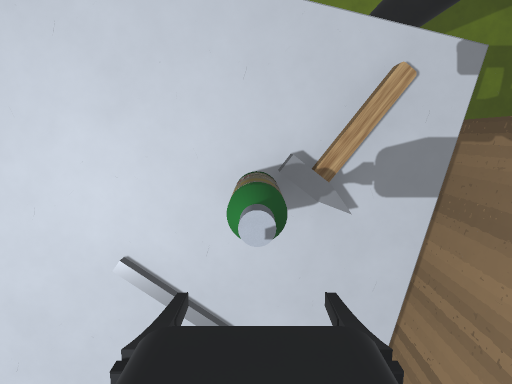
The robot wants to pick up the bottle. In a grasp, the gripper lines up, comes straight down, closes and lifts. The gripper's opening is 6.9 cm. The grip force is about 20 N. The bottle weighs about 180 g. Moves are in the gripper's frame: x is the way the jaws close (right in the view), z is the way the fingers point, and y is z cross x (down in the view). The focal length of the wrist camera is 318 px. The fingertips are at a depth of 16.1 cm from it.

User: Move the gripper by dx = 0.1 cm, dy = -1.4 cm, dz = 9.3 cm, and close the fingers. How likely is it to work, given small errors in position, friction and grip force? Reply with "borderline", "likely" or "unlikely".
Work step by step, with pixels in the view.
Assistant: Open fingertips: (213, 222) and (301, 222)
Their height above the table: 12.6 cm
Way in: clear.
The fingers overlap it by 1.7 cm from their tips.
Width at the pads: 2.7 cm
Once gripped, the pads press on it head-on.
Weight: about 180 g
Center of mass: (257, 204), 0.1 cm horizontally from the middle of where it's gripped
The pads can hold that.
Answer: likely

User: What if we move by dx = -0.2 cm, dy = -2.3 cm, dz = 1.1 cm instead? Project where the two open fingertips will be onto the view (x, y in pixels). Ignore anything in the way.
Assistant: (186, 247) and (317, 247)

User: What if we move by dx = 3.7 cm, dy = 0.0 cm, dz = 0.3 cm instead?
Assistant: (261, 296) and (395, 296)

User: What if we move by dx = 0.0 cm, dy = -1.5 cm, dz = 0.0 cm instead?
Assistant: (187, 272) and (325, 271)

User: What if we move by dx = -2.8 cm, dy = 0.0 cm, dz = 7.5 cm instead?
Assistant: (172, 247) and (265, 247)

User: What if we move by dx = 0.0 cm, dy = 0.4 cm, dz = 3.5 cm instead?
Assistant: (200, 275) and (312, 275)

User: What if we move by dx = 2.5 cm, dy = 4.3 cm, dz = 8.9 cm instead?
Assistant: (244, 291) and (330, 291)

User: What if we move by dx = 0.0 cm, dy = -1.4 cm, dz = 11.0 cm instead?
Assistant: (215, 217) and (297, 216)

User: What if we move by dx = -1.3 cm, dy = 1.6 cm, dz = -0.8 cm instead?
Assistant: (160, 336) and (301, 336)
